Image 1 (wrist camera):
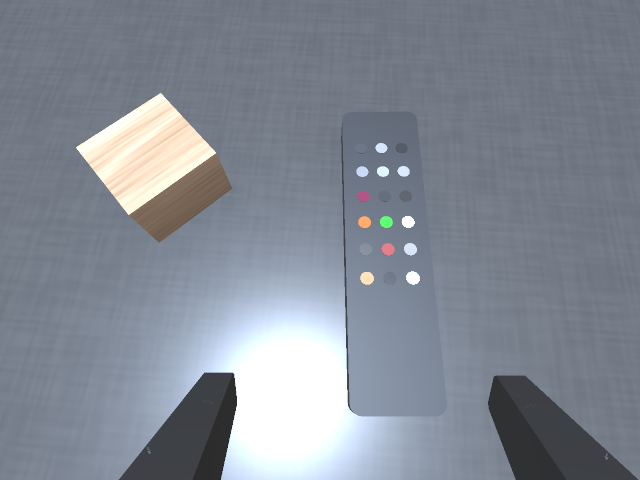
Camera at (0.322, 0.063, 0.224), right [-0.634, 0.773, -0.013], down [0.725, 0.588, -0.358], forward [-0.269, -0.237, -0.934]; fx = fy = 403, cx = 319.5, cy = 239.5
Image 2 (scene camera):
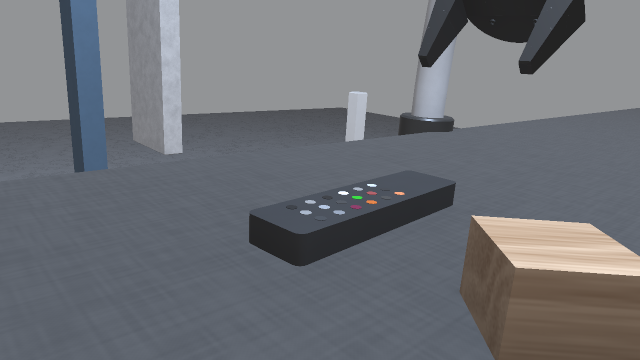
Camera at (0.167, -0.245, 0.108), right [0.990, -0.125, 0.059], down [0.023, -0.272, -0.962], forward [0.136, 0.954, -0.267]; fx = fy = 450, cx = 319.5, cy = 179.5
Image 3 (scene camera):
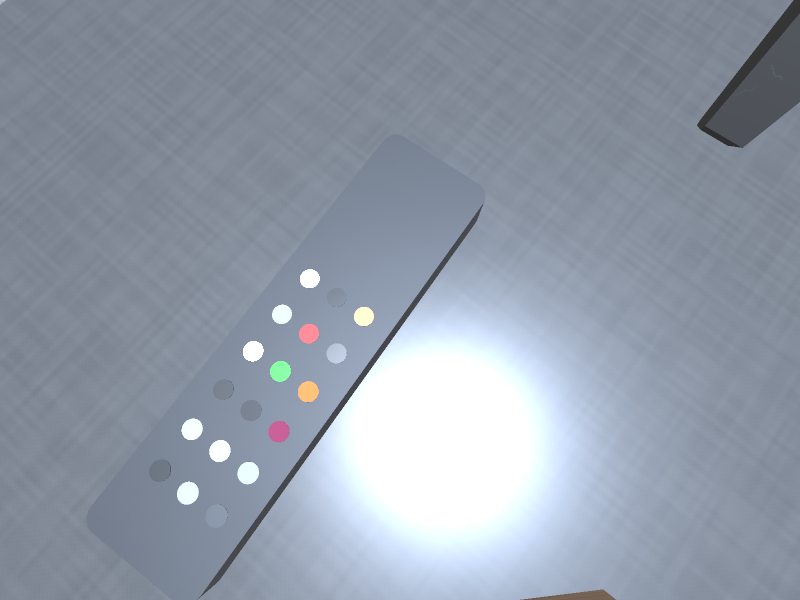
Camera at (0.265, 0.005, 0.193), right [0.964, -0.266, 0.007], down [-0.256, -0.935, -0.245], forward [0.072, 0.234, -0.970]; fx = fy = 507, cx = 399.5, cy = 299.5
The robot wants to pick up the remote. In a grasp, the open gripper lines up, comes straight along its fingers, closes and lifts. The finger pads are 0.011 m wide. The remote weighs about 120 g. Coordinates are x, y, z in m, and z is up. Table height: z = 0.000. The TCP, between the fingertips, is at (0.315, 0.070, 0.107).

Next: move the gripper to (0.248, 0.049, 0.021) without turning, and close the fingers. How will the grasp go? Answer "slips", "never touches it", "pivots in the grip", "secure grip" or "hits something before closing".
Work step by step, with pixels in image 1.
Open fingertips: (327, 258) and (459, 259)
Their height above the table: 0.021 m
Way in: clear.
The fingers overlap it by 0.002 m from their tips.
They meet a corner or a slope.
That's too steep for friction to hold.
Answer: slips

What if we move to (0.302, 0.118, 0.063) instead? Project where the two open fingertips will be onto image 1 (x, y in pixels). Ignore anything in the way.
(384, 451) and (581, 454)

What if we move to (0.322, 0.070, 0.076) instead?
(240, 405) and (444, 408)
